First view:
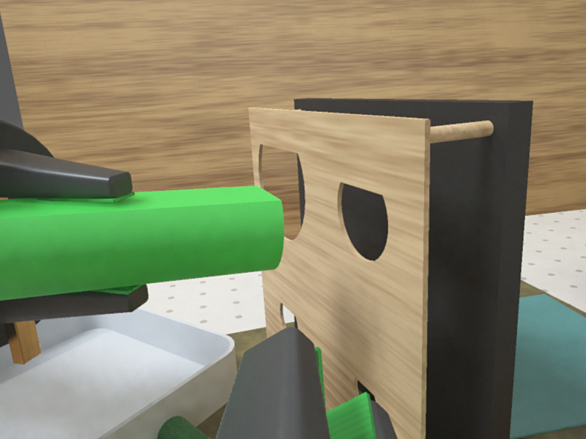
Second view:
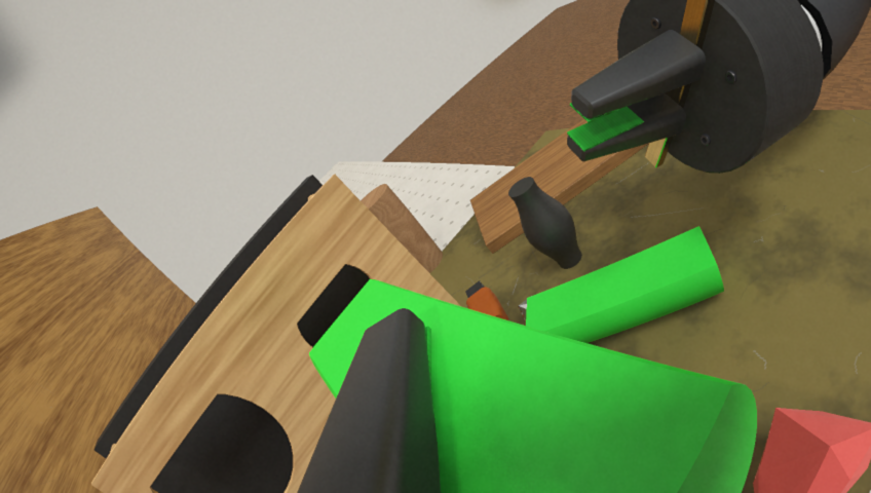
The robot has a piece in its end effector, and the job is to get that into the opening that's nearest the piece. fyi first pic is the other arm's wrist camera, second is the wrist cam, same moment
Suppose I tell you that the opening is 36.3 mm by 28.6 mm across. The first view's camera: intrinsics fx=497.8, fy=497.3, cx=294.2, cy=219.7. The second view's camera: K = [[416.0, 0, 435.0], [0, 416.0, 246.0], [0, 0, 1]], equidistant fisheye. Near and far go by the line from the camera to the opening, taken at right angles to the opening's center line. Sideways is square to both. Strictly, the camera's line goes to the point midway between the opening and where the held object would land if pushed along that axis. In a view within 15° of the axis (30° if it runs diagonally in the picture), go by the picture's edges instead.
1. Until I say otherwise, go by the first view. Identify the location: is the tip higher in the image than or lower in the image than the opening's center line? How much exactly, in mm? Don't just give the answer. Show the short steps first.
Tip at [268, 220], opening at [360, 215]
Gap along the axis ≈ 35.3 mm
Pushed straight in, it lands at [353, 205]
Its miss has a component of 10.6 px up in the image
Scale that way ≈ 2.61 px/mm
Offset = 10.6 / 2.61 = 4.1 mm
So: higher, 4.1 mm
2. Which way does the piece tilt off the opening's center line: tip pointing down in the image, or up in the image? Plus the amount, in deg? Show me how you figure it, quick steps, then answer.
Tip at [268, 220]
50 mm back along its center line: [121, 231]
If it were straight, that would be at [123, 245]
The difference has a component of 14.1 px up in the image
At about 3.09 px/mm, that's 14.1 / 3.09 = 4.6 mm
Its tail end leans asin(4.6 / 50) = 5° that way, so its tip points down in the image
So: down, 5°
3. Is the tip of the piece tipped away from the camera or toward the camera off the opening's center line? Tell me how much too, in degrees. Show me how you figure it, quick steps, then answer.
If it were straight, the piece would be seen about 70° from end-on
It's seen about 74° from end-on
Its tail end leans 74 - 70 = 4° away from the camera, so its tip points toward the camera
So: toward, 4°
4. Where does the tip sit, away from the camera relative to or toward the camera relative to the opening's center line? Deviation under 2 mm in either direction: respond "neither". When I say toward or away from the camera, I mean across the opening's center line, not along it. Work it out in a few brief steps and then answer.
The first view: tip at [268, 220], opening at [360, 215]
The second view: tip at [363, 336], opening at [340, 310]
Let g be the gap along the axis, d the offset away from the first view's camera, and s the offset downward in the first view
s ≈ -4.0 mm
In the first view it looks 32.6 mm out along the axis: 0.86 g + 0.5 d + 0.01 s = 32.6
In the second view it looks 4.3 mm across the axis (down is positive): 1.0 d - 0.02 s = 4.3
Solving: g = 35.5 mm, d = 4.2 mm
So: away
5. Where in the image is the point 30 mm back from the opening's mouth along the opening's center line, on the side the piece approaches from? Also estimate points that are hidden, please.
[288, 228]
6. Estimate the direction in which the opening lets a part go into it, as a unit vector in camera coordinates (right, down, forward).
[0.91, -0.16, 0.38]
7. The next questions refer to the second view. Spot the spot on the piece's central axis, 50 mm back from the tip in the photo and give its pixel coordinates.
[440, 392]
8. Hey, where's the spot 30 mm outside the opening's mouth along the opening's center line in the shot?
[372, 324]
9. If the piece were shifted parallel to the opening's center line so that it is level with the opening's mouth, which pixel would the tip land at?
[327, 316]
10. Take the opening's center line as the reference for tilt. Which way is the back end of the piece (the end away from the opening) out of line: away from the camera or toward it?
Toward it
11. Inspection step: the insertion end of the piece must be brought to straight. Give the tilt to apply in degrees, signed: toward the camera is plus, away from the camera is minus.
5°
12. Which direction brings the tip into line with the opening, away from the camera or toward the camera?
away
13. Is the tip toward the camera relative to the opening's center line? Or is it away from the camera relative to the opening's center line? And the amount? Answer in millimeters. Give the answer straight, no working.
toward, 3.8 mm
